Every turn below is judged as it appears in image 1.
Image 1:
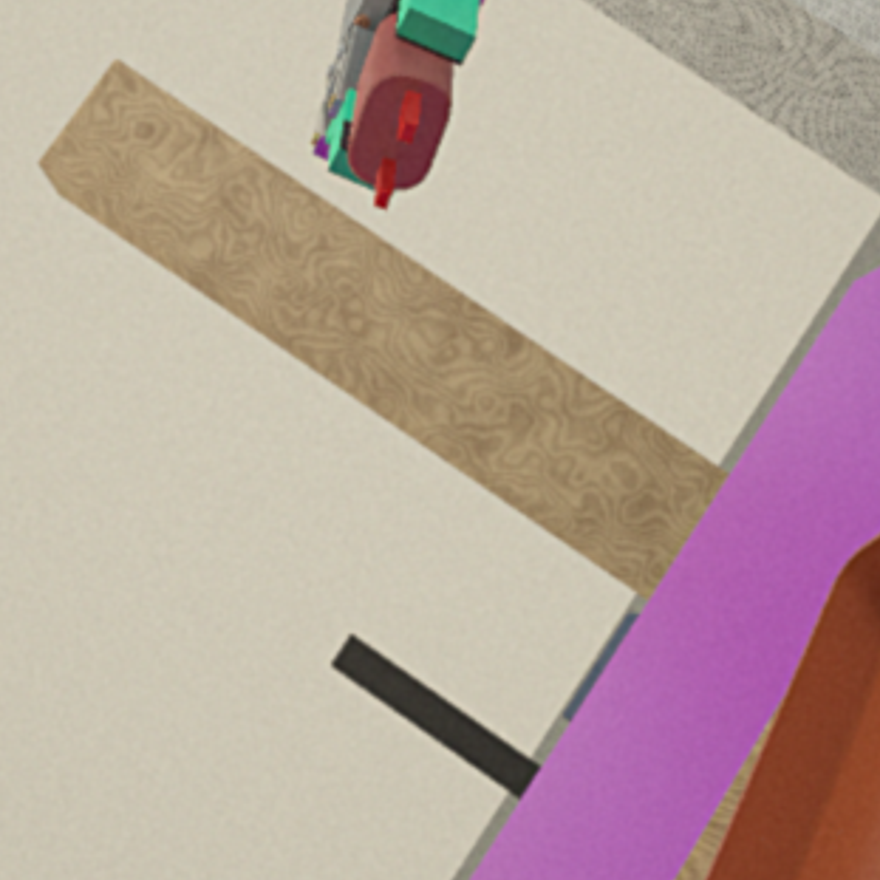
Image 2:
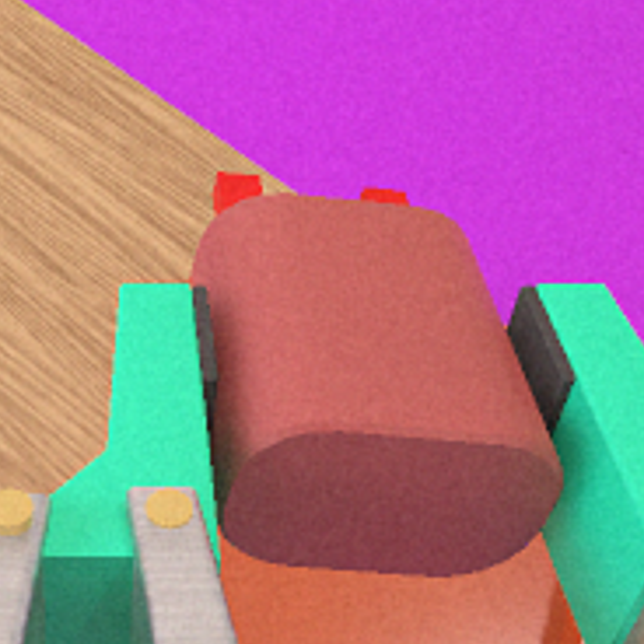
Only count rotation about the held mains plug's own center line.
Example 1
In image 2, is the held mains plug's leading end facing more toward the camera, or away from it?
Away

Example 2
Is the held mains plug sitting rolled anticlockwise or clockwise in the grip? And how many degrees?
Anticlockwise, 7°
